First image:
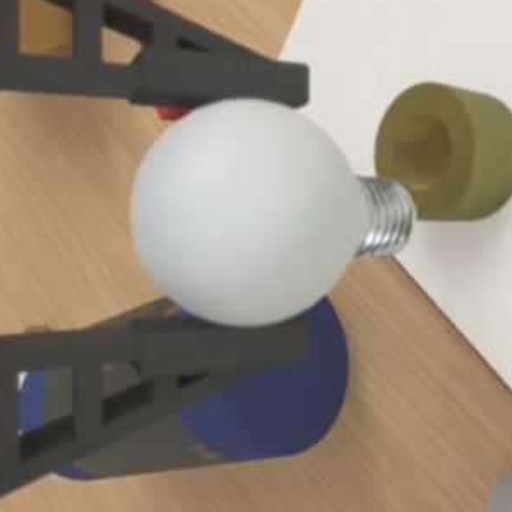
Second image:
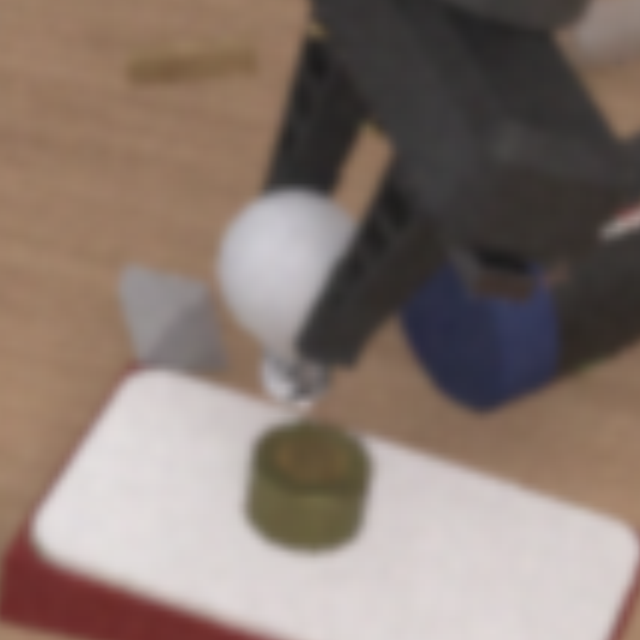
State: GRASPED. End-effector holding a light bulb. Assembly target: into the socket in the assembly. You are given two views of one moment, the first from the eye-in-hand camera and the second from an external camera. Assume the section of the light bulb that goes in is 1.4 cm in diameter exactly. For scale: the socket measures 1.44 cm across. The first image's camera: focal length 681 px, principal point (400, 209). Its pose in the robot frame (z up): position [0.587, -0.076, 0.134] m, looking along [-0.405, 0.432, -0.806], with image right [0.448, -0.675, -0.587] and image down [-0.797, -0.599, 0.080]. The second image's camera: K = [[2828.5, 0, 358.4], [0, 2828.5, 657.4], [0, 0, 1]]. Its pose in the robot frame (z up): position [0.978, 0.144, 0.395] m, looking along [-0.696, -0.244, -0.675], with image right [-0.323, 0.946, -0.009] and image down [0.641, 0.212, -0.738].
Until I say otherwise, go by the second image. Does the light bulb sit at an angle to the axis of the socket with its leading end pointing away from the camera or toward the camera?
Away

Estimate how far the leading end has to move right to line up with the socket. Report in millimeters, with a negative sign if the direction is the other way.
6

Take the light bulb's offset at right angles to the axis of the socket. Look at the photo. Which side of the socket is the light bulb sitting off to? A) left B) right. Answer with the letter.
A

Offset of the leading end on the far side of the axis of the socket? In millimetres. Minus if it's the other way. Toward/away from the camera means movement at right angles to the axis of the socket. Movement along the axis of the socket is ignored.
11

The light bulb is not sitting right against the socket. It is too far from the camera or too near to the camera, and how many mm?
Too far from the camera, by 11 mm.

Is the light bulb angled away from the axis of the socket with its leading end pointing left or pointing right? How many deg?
8° right
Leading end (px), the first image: (384, 218)
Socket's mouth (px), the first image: (420, 151)
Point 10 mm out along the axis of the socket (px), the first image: (383, 146)
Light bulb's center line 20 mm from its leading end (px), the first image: (307, 214)
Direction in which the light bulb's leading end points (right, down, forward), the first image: [0.56, 0.03, 0.83]
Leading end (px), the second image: (298, 384)
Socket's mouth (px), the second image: (312, 459)
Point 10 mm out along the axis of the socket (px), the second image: (318, 423)
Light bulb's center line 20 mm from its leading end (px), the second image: (295, 312)
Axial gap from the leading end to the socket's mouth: 10 mm
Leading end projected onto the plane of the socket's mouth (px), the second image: (292, 420)
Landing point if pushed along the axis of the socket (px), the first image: (423, 218)
